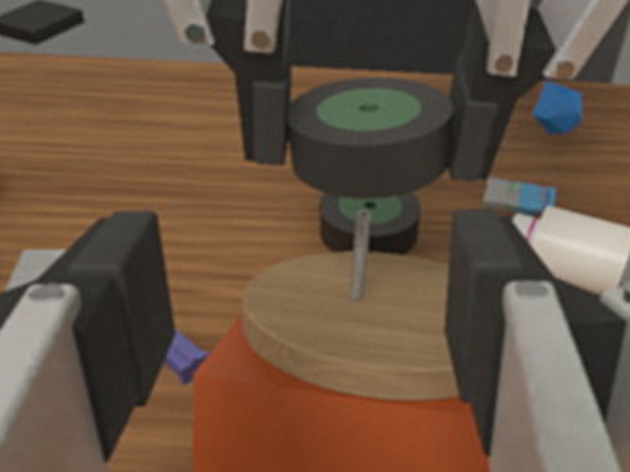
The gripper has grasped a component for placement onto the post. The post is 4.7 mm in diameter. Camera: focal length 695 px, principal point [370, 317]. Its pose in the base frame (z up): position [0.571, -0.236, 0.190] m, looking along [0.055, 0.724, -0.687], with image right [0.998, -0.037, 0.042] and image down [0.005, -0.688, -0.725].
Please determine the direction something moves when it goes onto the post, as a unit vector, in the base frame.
[-0.07, -0.32, -0.94]

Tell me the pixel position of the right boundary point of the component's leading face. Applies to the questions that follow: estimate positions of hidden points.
[450, 159]

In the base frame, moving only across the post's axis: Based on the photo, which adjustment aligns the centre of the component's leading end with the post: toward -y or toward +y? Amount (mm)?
Can't tell exactly from this view: somewhere between 21.0 mm +y and 30.0 mm +y. I'd look again from closer, or from another side.

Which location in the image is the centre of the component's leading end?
[371, 160]

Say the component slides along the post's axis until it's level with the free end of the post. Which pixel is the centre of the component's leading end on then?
[364, 234]

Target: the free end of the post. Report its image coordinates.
[363, 211]

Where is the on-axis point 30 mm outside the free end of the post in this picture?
[372, 118]

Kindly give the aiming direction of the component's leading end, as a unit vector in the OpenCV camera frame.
[0.04, 0.77, 0.64]

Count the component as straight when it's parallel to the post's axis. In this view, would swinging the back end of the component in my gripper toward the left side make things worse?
Yes

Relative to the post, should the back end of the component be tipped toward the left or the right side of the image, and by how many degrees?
Toward the right side, 7.1 degrees

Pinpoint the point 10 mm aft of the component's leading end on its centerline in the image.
[369, 126]

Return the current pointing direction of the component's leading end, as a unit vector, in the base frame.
[0.08, -0.07, -0.99]

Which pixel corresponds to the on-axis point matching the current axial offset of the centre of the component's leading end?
[370, 144]

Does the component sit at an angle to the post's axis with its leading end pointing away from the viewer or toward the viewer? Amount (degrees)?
15.3° away

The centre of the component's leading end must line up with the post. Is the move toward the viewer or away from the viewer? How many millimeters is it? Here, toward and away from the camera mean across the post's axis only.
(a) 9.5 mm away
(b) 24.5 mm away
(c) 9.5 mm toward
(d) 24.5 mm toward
b

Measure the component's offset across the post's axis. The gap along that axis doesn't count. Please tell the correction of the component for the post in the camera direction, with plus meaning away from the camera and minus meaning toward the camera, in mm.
+24.5 mm
